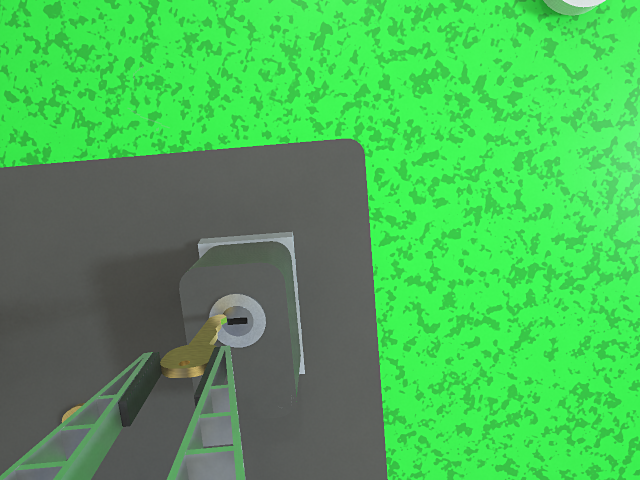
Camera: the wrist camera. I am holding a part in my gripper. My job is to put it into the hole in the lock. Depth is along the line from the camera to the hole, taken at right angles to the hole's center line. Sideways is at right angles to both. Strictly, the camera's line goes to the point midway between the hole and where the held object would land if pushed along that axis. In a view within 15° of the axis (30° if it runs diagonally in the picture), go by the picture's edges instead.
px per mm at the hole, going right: 2.2
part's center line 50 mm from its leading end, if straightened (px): (191, 370)
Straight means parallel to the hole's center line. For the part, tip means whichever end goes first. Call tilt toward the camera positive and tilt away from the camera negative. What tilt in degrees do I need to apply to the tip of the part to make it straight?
-2.2°
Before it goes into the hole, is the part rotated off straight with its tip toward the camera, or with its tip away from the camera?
It's rotated with its tip toward the camera.
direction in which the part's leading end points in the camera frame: [0.07, -0.22, 0.97]
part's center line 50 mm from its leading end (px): (182, 371)
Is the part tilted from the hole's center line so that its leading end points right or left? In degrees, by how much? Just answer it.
right, 3.1 degrees
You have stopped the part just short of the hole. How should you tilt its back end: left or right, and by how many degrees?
Right, 3.1°
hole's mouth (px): (237, 321)
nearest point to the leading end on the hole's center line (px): (236, 323)
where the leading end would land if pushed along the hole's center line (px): (222, 315)
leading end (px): (221, 317)
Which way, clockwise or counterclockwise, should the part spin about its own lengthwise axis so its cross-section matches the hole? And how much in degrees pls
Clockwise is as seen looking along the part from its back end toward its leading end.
0.0 degrees
